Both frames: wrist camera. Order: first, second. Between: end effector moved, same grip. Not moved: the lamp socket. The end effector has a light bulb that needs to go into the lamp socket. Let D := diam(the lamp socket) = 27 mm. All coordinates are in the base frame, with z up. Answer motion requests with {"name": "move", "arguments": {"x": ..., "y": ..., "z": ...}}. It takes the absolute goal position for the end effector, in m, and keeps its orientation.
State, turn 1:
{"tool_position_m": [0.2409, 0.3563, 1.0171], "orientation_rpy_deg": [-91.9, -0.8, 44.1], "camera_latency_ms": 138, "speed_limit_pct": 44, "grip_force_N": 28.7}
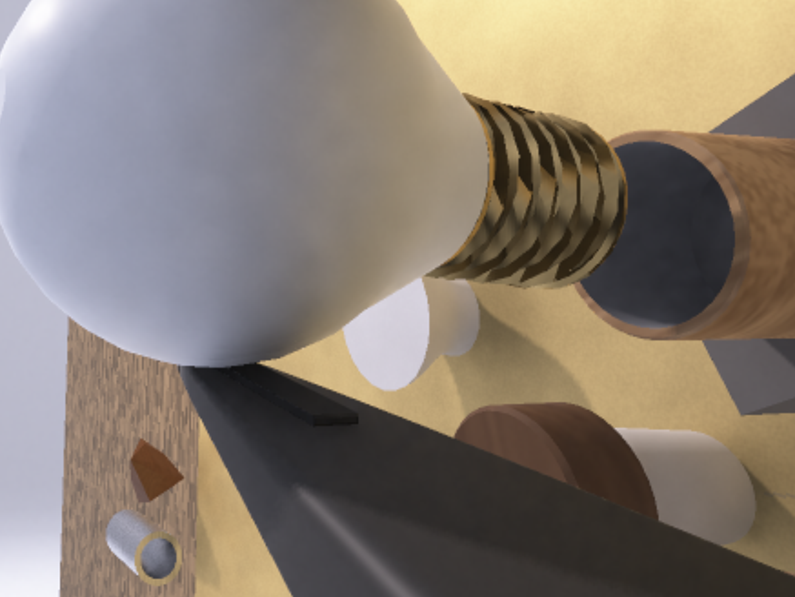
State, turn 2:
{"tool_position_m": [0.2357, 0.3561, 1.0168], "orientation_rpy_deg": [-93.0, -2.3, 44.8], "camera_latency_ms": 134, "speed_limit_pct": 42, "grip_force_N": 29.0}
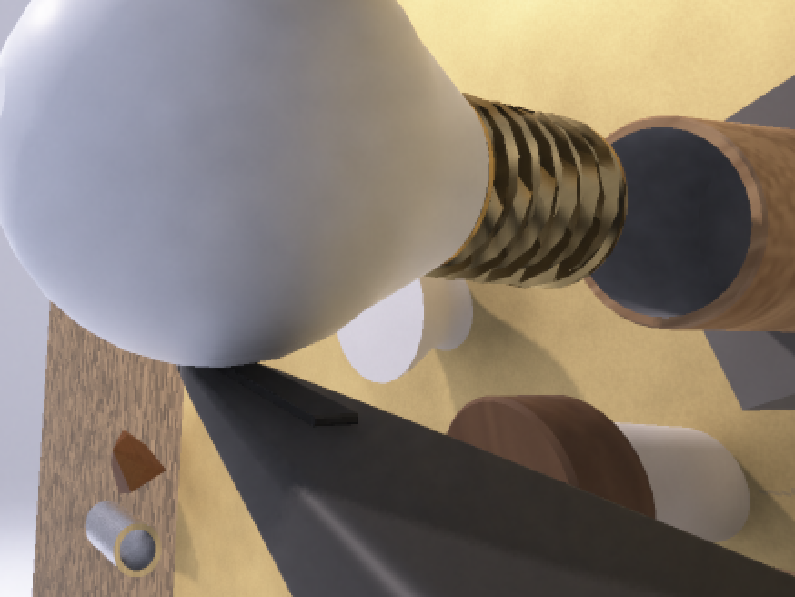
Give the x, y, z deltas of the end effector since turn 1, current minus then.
[-0.0052, -0.0002, -0.0003]
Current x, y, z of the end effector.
[0.2357, 0.3561, 1.0168]
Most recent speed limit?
42%
